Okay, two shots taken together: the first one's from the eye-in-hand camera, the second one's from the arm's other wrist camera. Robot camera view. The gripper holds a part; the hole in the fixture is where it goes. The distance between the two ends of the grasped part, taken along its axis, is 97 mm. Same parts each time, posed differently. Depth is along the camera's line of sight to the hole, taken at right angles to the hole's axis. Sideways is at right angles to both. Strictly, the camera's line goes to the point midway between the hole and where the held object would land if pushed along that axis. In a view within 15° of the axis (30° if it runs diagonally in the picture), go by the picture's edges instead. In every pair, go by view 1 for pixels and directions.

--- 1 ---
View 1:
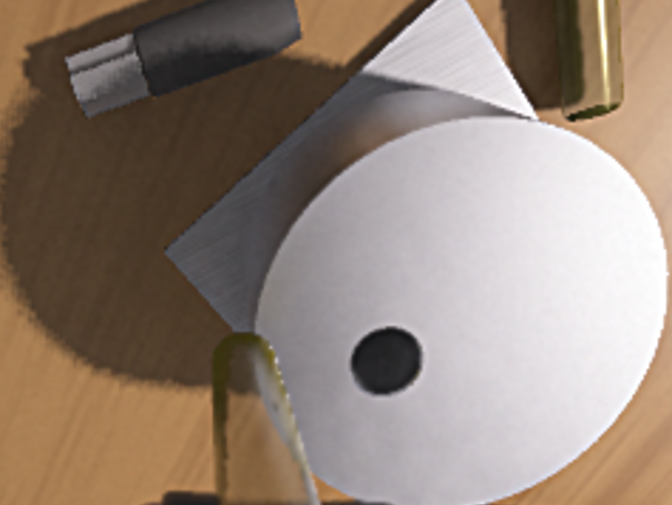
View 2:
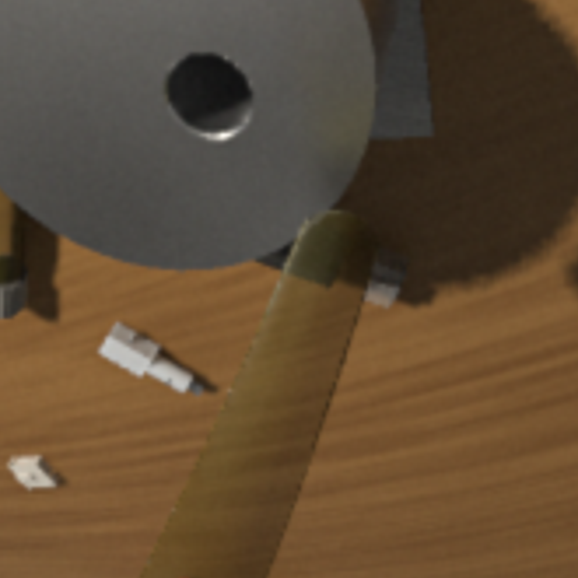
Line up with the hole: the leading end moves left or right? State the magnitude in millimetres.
25.0 mm right

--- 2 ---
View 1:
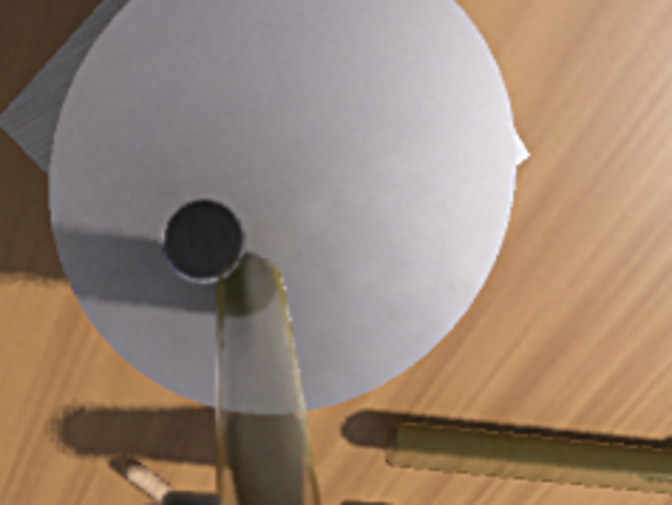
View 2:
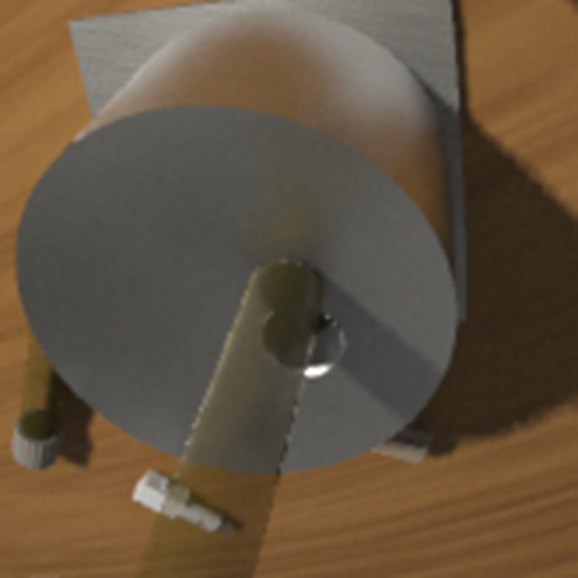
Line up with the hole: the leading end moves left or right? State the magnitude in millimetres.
7.6 mm left

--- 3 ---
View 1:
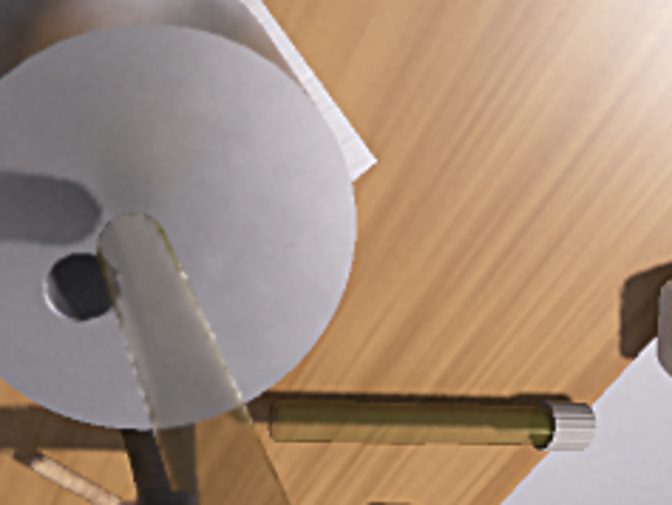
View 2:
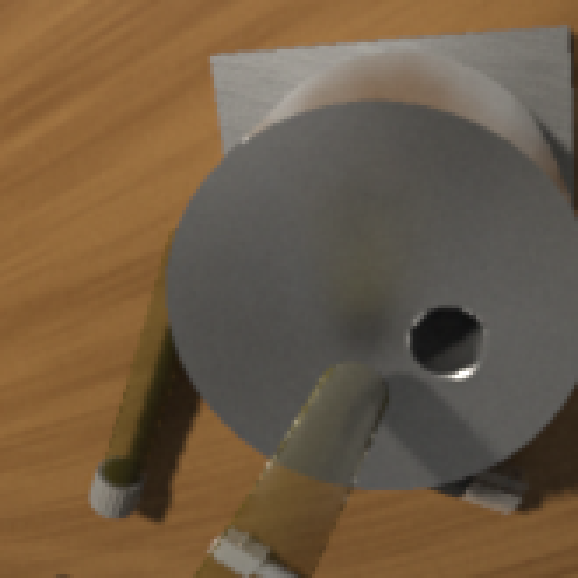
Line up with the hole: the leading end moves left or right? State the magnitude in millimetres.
9.1 mm left

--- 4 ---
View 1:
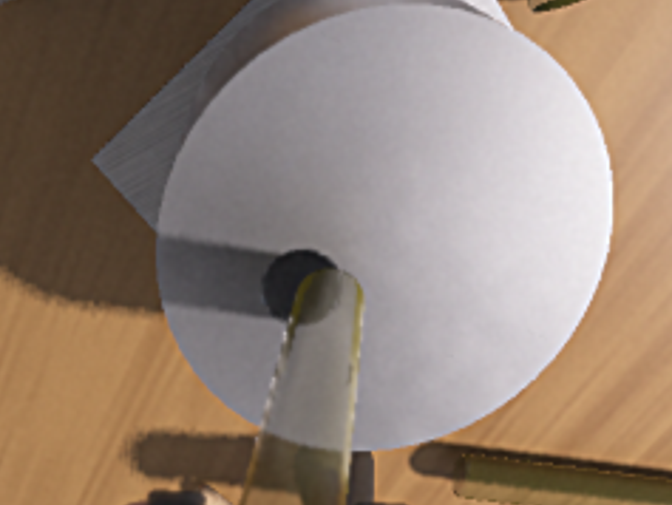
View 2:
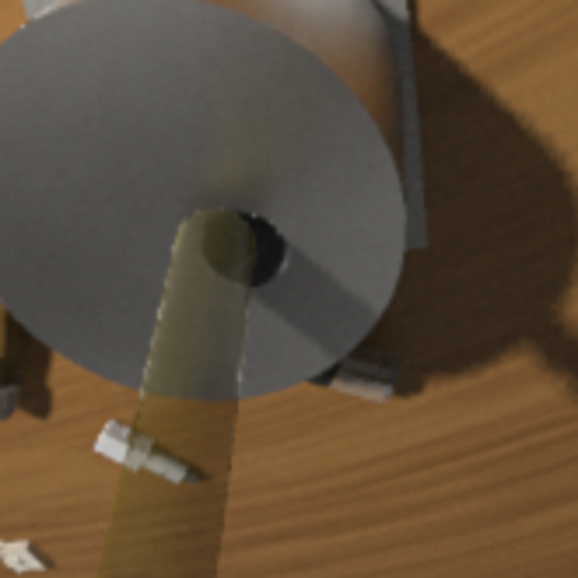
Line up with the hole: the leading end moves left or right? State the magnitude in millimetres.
4.7 mm left

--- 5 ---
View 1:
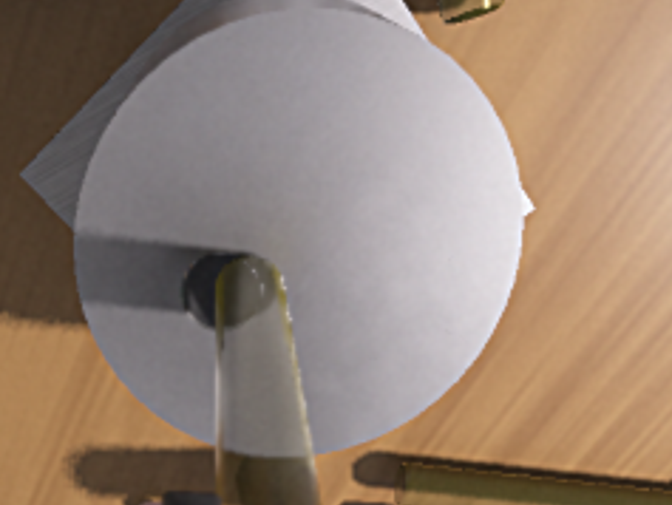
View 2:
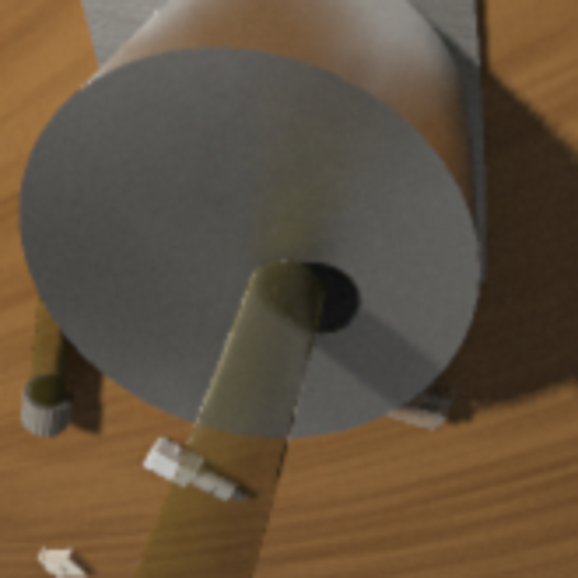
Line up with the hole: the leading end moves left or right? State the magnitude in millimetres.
4.9 mm left
